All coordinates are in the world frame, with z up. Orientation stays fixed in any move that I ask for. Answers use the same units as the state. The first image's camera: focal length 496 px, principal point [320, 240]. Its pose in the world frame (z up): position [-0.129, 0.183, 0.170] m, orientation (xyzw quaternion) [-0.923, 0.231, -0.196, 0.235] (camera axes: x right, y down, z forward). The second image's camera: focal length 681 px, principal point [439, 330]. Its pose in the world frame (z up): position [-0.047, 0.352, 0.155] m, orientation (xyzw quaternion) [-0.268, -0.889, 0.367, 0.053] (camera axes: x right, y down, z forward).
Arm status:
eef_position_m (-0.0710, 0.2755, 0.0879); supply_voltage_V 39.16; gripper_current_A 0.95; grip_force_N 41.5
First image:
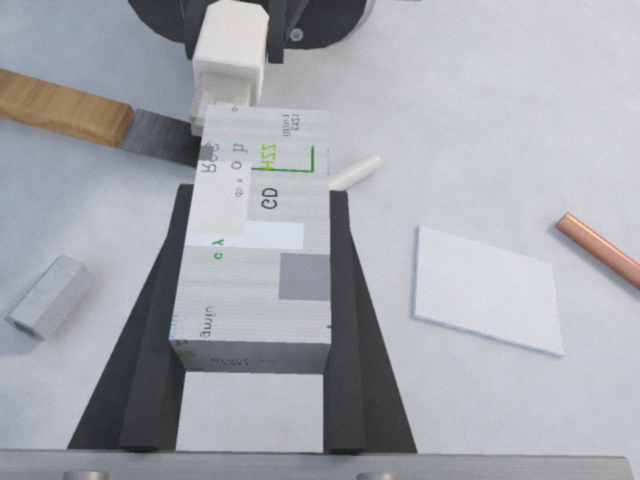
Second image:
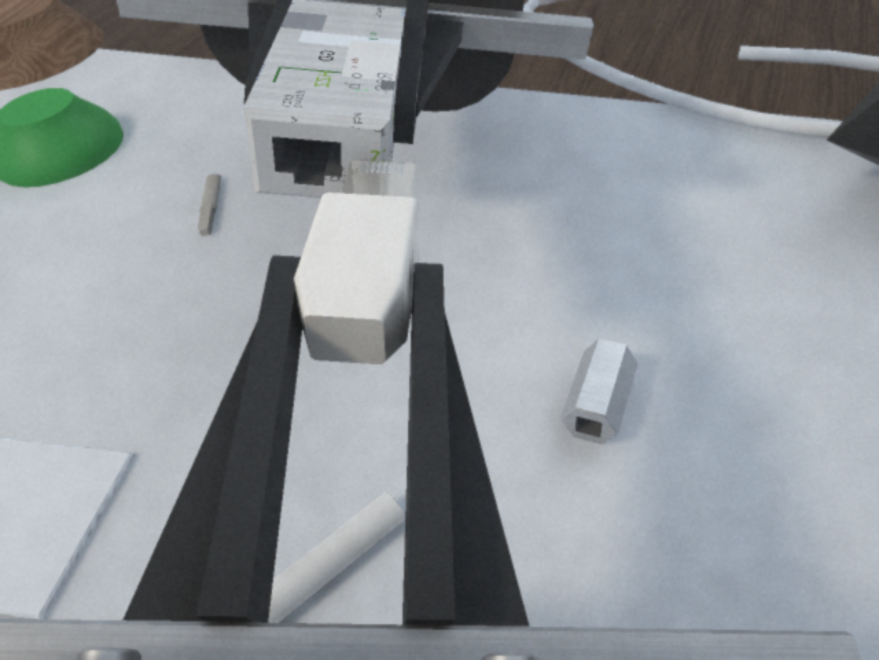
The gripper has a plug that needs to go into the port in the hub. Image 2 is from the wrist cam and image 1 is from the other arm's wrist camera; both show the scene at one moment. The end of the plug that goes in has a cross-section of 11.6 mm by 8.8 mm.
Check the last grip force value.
41.5 N
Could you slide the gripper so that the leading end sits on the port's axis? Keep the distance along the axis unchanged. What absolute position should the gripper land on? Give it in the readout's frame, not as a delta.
(-0.0598, 0.2683, 0.0924)
